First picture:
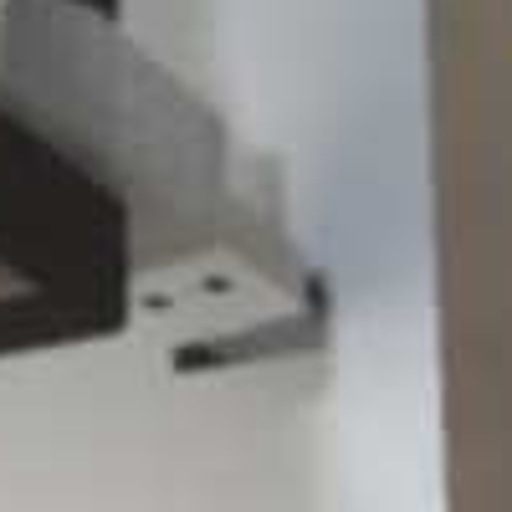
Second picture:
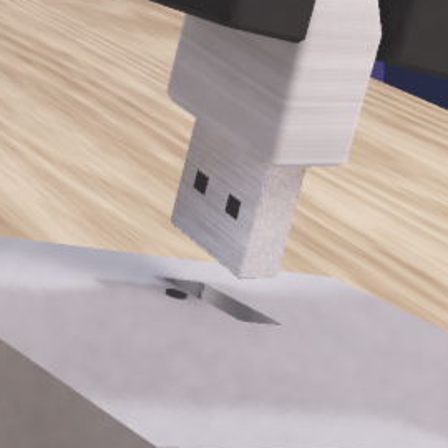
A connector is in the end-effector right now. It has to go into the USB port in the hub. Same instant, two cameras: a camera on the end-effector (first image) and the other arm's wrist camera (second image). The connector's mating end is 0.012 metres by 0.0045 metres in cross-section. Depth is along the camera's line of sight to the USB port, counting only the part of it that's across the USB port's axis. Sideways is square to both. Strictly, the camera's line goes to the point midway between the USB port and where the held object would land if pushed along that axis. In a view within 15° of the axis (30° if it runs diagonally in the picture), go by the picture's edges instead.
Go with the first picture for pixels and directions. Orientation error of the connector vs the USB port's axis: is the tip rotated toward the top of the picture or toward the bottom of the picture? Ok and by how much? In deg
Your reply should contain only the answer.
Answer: 0°

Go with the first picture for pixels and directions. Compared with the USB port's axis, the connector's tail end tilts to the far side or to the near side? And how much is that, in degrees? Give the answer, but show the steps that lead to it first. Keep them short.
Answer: Tip at (239, 302)
10 mm back along its center line: (147, 232)
If it were straight, that would be at (167, 248)
The difference has a component of 27.2 px to the far side
At about 12.69 px/mm, that's 27.2 / 12.69 = 2.1 mm
Its tail end leans asin(2.1 / 10) = 12° that way, so its tip points to the near side
So: Far side, 12°
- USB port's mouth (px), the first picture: (247, 328)
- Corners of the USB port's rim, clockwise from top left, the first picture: (170, 308), (323, 279), (326, 349), (172, 376)
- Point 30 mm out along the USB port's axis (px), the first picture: (8, 154)
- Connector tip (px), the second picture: (221, 249)
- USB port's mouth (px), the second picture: (221, 301)
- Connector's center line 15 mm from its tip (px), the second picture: (260, 100)
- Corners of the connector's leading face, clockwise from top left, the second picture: (168, 222), (206, 221), (278, 278), (238, 280)
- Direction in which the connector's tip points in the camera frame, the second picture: [-0.22, 0.94, 0.26]
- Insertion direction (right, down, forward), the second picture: [-0.25, 0.97, 0.05]
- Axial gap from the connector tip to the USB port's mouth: 4.4 mm
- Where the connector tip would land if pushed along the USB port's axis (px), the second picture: (209, 295)
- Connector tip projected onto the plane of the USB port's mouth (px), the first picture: (267, 323)

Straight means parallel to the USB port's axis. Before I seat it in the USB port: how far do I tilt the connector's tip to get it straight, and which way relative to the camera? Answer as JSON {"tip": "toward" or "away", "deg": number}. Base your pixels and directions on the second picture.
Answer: {"tip": "toward", "deg": 12}

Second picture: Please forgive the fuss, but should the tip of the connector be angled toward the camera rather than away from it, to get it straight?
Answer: Yes
